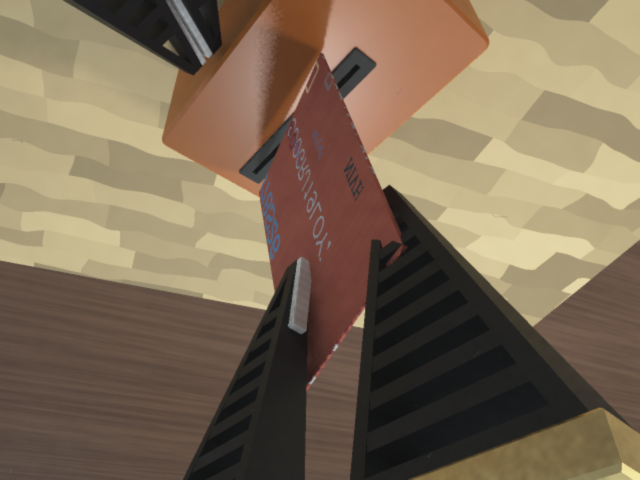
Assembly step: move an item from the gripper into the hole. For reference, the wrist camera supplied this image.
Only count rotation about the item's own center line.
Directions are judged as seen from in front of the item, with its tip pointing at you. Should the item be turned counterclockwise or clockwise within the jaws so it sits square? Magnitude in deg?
15 degrees counterclockwise
